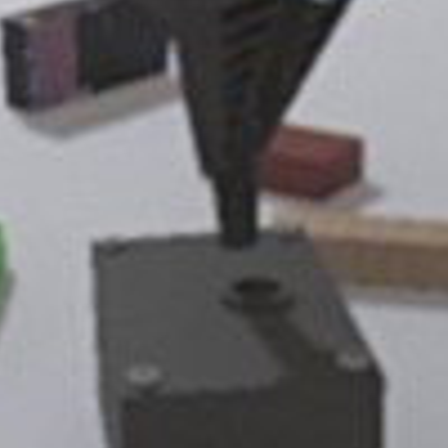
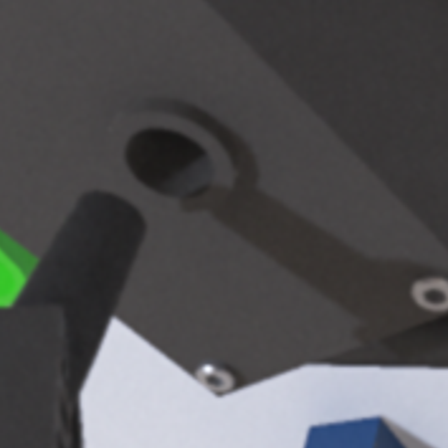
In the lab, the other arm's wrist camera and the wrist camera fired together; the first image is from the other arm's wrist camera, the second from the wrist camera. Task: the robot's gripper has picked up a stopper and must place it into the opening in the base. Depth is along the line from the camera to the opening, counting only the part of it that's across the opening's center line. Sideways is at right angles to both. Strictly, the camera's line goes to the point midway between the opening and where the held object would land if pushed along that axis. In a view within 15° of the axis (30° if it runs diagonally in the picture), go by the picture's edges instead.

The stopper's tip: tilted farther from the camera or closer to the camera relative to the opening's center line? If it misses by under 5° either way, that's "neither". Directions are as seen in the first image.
neither

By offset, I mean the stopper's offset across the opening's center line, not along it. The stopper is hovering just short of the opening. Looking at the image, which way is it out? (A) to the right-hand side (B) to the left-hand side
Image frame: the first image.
B

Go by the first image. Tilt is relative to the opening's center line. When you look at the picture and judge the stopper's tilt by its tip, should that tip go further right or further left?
The tip should go further left.

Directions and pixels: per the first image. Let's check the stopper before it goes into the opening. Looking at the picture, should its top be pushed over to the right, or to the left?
Right

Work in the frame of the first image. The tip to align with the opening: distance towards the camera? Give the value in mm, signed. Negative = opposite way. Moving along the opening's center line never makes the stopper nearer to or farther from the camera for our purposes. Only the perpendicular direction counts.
2.3
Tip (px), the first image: (239, 243)
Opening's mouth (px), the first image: (255, 287)
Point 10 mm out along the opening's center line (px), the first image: (255, 247)
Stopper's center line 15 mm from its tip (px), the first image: (234, 181)
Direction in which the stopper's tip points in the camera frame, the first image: [0.11, 0.92, 0.37]
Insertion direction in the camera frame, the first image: [0.06, 0.91, 0.40]
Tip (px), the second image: (111, 218)
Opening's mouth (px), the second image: (169, 164)
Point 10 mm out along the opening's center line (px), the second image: (146, 221)
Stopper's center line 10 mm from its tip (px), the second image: (80, 279)
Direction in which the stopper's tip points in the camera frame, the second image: [0.29, -0.81, 0.51]
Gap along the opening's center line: 10.2 mm
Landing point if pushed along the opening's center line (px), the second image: (136, 159)
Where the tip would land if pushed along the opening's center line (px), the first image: (239, 283)

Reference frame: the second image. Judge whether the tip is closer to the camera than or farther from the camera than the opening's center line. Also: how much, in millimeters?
1.8 mm farther
